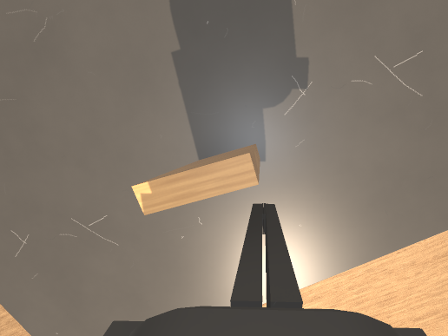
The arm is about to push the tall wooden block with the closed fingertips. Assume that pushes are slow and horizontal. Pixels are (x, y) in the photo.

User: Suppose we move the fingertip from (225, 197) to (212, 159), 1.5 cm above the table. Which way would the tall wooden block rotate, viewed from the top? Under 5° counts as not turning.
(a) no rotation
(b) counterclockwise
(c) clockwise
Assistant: c
